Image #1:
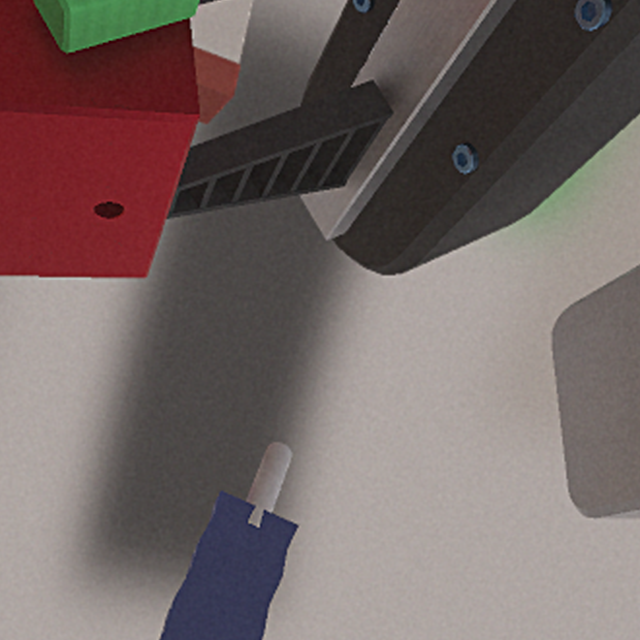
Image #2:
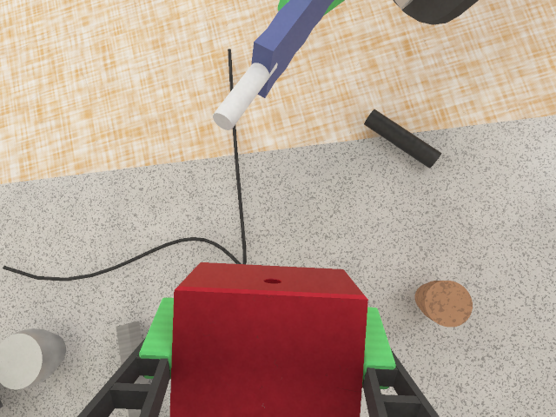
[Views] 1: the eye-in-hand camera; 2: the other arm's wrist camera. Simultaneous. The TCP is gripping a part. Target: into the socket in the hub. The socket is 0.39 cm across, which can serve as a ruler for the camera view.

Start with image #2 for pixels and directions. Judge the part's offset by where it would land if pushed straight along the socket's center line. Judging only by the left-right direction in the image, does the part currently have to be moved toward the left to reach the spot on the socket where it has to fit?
No

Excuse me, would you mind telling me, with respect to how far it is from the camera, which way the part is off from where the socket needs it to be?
Too near the camera

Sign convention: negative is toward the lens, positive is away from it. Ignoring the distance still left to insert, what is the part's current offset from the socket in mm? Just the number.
-21.9

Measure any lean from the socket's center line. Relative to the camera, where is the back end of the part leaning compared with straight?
Away from the camera

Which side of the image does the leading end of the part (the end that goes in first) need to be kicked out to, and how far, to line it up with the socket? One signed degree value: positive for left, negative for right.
-26°

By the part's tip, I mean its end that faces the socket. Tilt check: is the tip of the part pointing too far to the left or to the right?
left
